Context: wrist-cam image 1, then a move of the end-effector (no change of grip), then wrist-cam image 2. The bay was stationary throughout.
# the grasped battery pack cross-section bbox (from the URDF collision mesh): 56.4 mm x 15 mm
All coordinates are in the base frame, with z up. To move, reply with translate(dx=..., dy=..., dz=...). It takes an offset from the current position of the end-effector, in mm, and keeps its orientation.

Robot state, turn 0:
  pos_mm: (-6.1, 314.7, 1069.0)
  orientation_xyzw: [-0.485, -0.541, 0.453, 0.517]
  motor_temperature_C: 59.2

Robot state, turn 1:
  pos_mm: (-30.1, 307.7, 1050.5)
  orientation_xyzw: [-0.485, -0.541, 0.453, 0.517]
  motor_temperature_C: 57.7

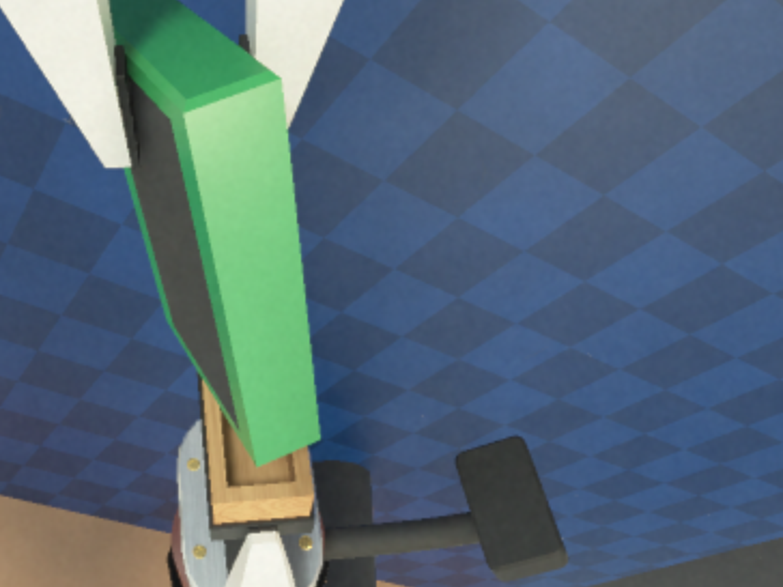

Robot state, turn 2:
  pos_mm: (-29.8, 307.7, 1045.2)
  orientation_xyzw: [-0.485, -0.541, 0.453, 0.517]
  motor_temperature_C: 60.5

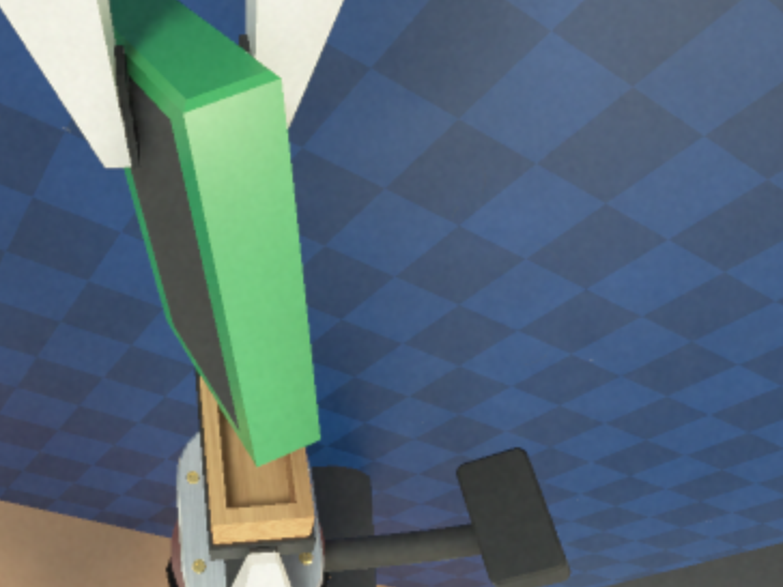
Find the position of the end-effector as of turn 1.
(-30.1, 307.7, 1050.5)
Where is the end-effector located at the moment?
(-29.8, 307.7, 1045.2)
